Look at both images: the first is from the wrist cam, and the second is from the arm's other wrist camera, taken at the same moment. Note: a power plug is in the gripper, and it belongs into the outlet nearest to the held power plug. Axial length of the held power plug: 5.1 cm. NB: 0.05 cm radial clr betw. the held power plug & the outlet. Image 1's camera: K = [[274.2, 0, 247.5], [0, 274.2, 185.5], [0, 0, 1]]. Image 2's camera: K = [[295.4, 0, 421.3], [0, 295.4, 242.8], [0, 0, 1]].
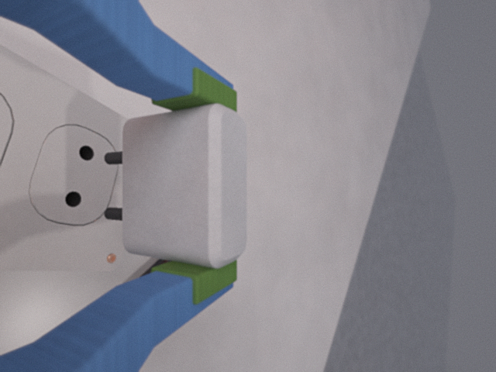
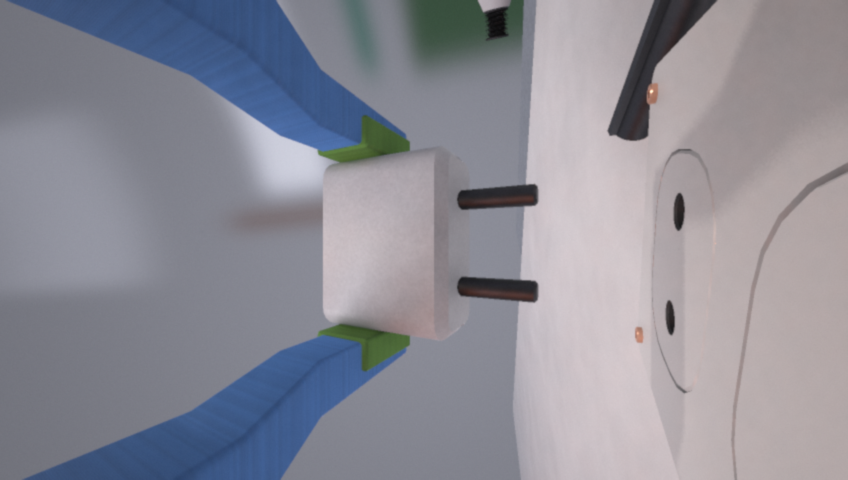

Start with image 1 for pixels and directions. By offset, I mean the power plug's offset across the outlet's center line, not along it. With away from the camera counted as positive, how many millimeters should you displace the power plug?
3.0 mm
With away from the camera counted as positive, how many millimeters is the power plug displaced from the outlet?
-3.0 mm
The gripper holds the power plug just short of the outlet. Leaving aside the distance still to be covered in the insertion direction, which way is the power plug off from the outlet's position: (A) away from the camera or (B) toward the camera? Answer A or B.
B
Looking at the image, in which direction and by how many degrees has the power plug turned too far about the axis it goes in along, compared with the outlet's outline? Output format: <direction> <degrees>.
counterclockwise 15.7
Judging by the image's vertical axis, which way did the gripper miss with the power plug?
Down
